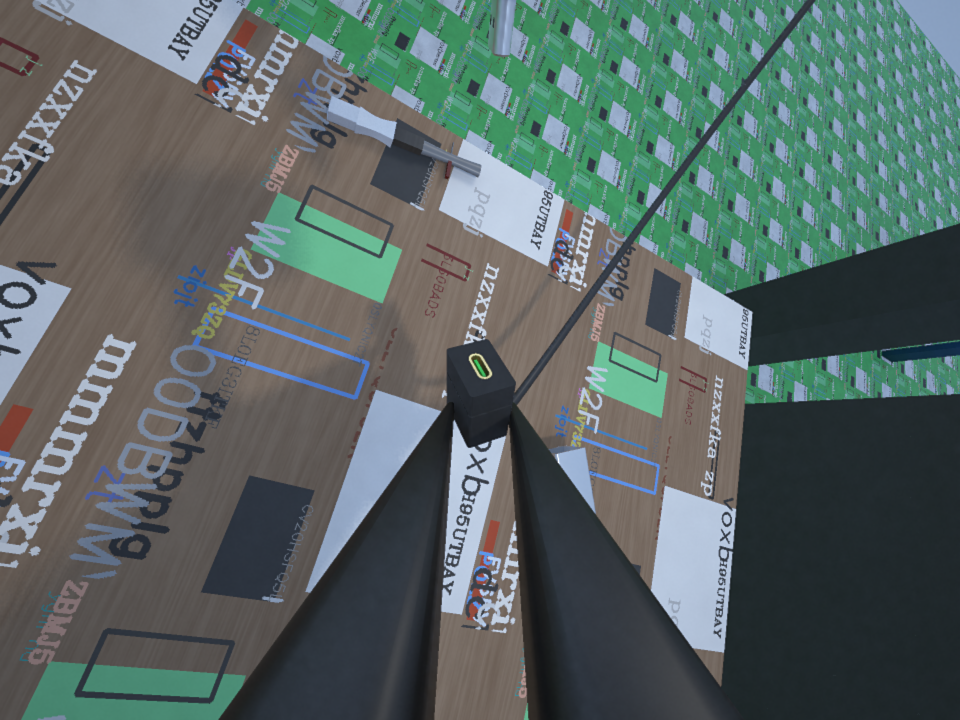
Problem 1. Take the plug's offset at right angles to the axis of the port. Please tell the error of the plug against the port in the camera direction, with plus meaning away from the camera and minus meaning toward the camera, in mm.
-5.8 mm
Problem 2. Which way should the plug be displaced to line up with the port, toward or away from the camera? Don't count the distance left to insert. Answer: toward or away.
away
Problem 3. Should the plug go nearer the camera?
No
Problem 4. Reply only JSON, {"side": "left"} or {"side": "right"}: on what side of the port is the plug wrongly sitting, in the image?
{"side": "left"}
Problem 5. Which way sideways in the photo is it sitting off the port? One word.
left
